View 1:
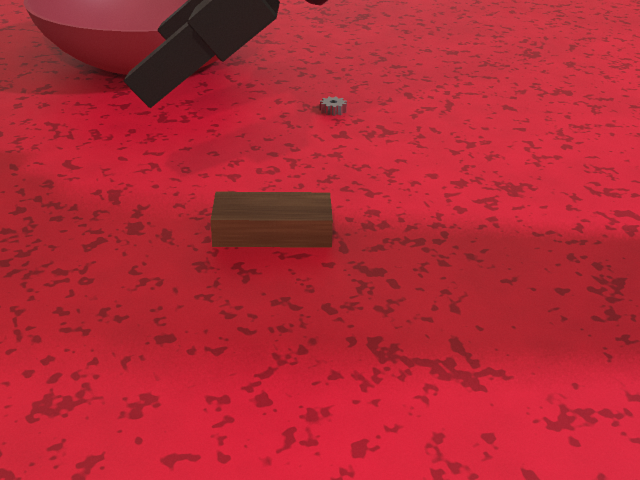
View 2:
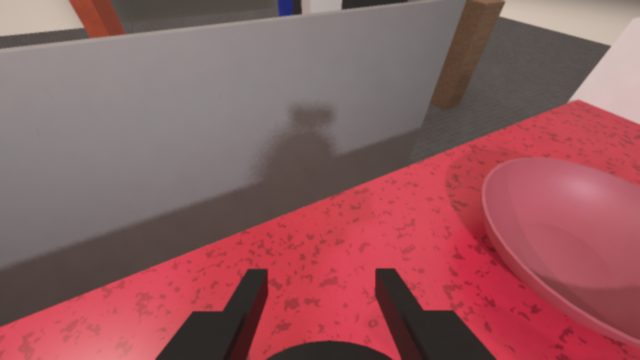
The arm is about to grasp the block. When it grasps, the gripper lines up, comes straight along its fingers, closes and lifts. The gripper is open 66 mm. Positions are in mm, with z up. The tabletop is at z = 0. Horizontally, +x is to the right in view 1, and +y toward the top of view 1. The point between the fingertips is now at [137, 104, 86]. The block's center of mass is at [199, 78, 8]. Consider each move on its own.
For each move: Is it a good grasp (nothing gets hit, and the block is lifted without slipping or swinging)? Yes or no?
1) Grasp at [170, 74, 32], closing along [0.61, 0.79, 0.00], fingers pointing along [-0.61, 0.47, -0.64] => No
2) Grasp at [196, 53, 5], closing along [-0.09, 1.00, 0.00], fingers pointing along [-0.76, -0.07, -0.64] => No
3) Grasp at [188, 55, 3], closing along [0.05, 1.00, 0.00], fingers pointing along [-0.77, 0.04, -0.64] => No
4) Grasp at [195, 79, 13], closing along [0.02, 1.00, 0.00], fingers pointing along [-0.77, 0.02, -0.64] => Yes
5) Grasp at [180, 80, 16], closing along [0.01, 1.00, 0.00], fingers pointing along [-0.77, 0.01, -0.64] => Yes
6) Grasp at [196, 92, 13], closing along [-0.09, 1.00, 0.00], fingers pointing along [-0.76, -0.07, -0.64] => Yes
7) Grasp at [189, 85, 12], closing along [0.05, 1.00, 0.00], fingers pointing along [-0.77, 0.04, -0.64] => Yes
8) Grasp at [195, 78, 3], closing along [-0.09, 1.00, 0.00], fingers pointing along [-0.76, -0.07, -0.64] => No
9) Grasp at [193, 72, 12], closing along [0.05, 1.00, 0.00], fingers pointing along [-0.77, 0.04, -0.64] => Yes
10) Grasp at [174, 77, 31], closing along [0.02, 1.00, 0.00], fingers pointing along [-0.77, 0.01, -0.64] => No
